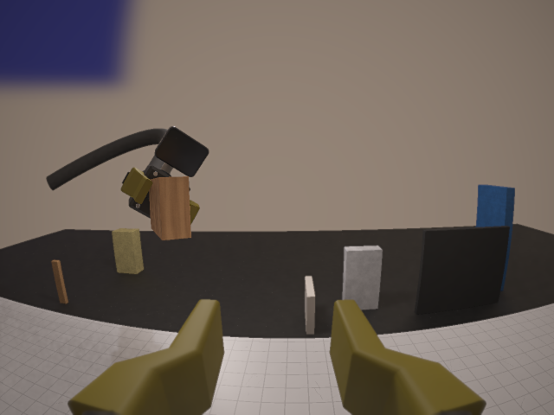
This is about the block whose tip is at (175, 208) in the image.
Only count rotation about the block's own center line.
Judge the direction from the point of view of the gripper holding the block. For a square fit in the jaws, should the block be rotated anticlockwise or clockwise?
Anticlockwise
